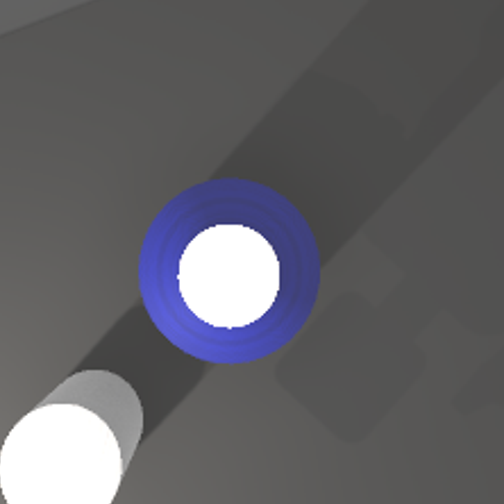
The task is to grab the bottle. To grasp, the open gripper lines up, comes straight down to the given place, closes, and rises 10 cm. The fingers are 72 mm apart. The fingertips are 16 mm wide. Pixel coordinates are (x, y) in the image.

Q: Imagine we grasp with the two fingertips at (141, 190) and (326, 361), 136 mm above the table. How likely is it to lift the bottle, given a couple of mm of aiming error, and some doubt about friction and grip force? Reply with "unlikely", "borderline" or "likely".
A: likely
